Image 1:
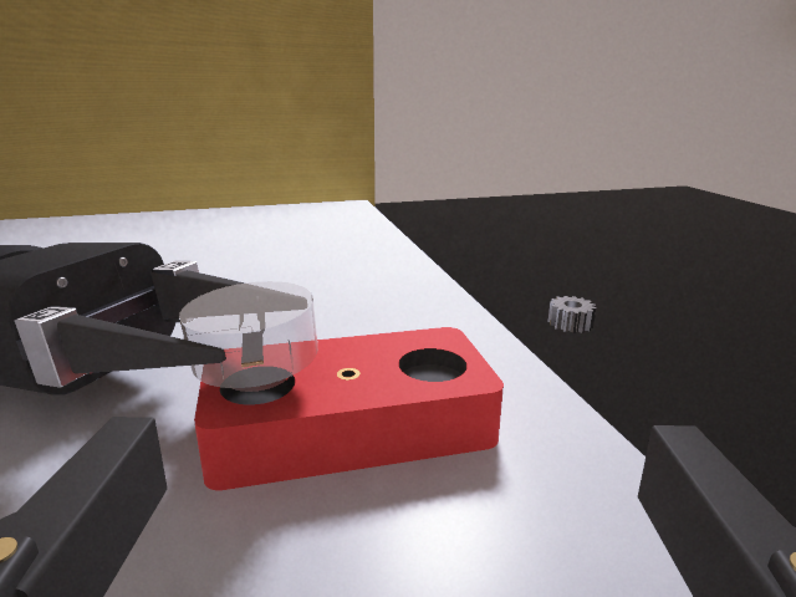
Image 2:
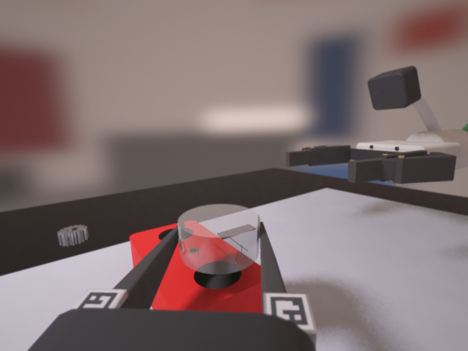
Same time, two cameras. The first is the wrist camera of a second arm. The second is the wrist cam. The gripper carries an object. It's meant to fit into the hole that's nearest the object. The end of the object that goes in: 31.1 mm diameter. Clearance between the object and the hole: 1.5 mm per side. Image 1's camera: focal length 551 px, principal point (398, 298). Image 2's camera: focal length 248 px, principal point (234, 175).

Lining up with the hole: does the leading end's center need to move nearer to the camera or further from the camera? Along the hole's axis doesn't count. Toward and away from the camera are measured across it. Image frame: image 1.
further
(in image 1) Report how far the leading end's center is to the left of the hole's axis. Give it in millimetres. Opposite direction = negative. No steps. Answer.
-1.1
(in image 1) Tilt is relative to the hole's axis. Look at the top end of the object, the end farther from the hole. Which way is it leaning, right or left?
Left
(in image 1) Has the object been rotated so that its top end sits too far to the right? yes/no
no
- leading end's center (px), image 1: (259, 373)
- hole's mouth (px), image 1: (258, 384)
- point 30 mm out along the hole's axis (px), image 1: (251, 325)
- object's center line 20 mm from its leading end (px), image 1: (252, 334)
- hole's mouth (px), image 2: (217, 273)
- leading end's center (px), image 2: (220, 262)
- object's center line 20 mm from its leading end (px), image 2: (219, 236)
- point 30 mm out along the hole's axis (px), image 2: (215, 234)
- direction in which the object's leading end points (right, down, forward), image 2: [0.01, 0.97, 0.23]
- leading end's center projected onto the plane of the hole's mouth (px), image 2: (220, 271)
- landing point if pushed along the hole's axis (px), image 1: (260, 387)
